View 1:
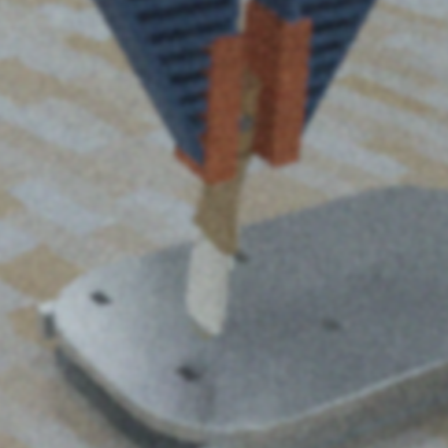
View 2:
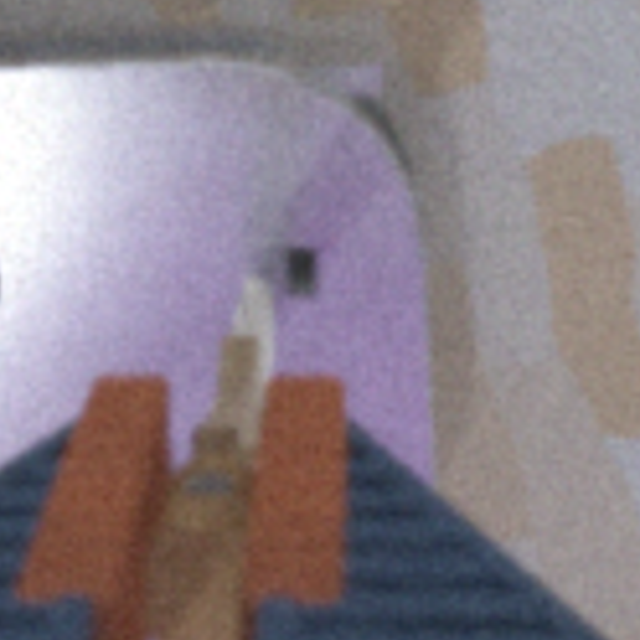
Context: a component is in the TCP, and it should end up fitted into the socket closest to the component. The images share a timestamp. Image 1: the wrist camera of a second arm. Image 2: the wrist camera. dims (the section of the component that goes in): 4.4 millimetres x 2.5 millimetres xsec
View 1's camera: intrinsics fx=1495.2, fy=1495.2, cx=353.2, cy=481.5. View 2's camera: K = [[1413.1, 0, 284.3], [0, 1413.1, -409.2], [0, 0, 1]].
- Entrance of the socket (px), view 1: (187, 373)
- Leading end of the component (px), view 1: (198, 357)
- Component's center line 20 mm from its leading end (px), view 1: (210, 270)
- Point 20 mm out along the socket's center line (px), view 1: (188, 275)
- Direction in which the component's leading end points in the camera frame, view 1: [-0.18, 0.68, 0.71]
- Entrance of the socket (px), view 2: (301, 272)
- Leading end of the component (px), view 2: (261, 304)
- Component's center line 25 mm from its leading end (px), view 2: (241, 395)
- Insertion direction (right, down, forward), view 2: [0.05, 0.02, 1.00]
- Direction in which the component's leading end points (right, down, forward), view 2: [0.05, 0.19, 0.98]
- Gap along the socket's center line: 0.5 mm
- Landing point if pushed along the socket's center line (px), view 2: (262, 301)
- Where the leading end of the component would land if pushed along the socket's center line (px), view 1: (197, 359)
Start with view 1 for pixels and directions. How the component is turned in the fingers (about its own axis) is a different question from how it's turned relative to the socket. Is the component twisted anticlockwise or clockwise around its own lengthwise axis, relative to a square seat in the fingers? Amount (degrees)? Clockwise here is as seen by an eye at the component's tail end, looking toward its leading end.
Unclear from this view: somewhere between 5° clockwise and 23° anticlockwise. A closer look or another angle would help.
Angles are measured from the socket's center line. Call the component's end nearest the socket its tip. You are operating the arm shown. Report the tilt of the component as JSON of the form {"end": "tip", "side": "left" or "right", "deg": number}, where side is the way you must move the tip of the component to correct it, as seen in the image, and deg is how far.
{"end": "tip", "side": "right", "deg": 5}
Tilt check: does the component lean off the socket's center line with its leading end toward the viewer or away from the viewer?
Away
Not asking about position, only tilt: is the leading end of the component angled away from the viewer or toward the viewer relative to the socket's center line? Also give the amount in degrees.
9° away
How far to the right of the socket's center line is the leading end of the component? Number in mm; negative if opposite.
1.8
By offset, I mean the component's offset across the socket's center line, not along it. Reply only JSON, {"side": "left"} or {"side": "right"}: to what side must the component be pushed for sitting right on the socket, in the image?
{"side": "left"}
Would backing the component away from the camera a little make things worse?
Yes
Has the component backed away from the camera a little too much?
Yes
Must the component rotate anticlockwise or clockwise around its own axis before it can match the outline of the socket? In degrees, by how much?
Hard to tell from this view: somewhere between 13° clockwise and 14° anticlockwise. A closer look or another angle would help.
